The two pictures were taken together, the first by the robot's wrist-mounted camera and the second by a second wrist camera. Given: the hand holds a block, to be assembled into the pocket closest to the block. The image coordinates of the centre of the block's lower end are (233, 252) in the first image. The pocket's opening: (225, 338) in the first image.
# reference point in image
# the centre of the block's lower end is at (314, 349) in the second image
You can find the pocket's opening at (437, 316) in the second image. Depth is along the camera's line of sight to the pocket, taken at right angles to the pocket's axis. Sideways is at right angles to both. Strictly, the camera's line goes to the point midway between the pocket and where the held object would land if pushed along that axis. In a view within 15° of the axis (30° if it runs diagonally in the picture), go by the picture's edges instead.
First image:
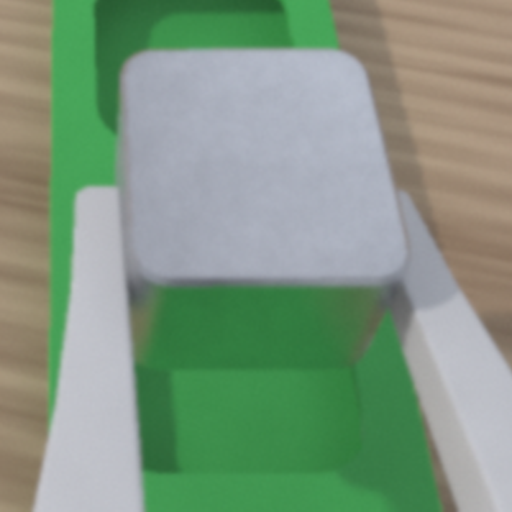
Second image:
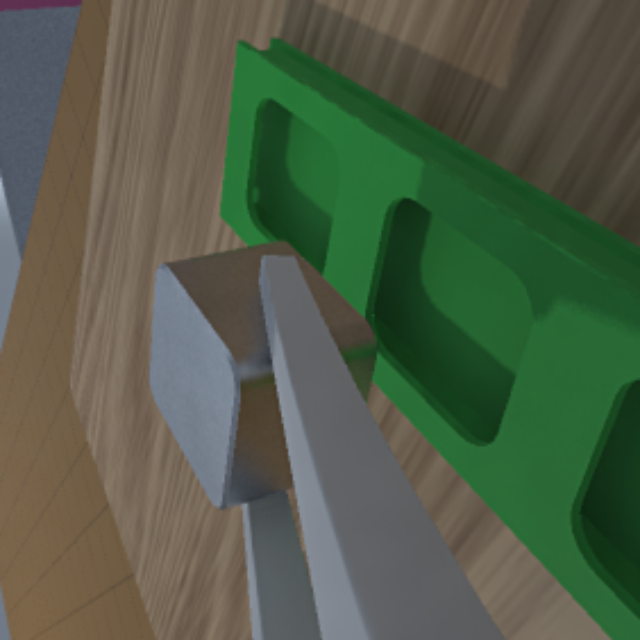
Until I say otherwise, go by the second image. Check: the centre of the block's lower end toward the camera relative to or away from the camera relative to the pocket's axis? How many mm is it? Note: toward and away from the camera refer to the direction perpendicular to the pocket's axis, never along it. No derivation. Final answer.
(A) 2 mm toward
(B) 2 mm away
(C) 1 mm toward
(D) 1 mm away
B
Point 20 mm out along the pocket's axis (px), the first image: (241, 281)
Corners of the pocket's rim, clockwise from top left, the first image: (99, 224), (327, 223), (374, 473), (105, 473)
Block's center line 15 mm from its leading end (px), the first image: (246, 198)
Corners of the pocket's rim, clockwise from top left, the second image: (391, 183), (543, 292), (488, 464), (360, 334)
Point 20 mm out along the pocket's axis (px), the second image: (350, 338)
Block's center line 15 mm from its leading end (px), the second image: (241, 368)
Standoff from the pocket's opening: 27 mm
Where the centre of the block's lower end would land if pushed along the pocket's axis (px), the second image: (431, 319)
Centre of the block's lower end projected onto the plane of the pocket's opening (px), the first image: (214, 330)
